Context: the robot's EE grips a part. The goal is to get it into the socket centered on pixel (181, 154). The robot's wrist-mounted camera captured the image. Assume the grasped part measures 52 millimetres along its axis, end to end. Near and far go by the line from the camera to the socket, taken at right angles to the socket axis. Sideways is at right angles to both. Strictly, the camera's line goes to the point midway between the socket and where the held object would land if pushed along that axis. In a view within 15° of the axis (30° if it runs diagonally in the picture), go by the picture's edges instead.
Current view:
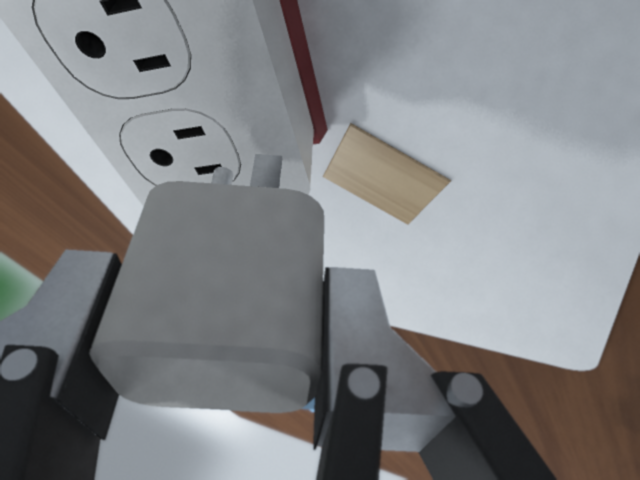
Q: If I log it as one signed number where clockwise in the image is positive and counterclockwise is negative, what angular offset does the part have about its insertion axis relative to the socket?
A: 16.1°

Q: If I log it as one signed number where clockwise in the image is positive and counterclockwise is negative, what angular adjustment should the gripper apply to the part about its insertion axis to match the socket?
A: -16.1°

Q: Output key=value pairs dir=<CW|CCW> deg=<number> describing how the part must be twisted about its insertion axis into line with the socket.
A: dir=CCW deg=16.1

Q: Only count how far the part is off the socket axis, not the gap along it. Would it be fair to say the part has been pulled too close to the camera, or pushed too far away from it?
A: pulled

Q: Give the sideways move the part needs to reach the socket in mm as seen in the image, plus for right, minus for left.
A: -17.0 mm

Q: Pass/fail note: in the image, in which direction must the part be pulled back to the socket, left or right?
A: Left

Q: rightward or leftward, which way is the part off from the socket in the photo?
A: rightward
